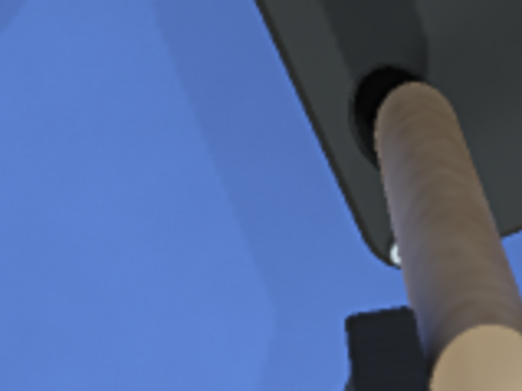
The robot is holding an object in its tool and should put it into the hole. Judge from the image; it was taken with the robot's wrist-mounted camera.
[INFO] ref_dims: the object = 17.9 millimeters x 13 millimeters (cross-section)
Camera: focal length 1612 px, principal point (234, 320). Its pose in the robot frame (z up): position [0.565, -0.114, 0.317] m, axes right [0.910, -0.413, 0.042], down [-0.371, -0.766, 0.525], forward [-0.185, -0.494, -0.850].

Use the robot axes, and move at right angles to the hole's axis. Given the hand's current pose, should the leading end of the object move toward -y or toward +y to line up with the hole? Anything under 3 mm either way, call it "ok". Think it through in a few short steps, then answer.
Move to the right ≈ -2.3 mm, along [0.99, -0.13, 0.02]
Move away from the viewer ≈ 0.2 mm, along [-0.13, -0.98, 0.13]
y: -2.3 × -0.13 + 0.2 × -0.98 = 0.1 mm
So: ok

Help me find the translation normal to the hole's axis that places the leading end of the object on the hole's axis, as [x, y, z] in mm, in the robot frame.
[-2.3, 0.1, 0.0]

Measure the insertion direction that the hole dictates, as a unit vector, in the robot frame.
[0.00, -0.13, -0.99]

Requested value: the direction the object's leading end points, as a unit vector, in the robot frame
[0.00, -0.13, -0.99]

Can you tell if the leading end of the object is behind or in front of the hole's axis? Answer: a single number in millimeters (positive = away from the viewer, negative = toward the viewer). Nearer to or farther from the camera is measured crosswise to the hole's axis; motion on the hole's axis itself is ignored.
-0.2

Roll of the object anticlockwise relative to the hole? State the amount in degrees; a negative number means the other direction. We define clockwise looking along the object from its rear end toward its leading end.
-14

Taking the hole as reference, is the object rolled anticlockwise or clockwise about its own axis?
clockwise

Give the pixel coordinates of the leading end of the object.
(417, 138)

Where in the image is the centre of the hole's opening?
(397, 121)

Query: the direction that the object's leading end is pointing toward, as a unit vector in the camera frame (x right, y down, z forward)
[0.01, -0.42, 0.91]

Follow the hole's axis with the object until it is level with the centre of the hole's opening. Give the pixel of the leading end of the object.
(411, 116)
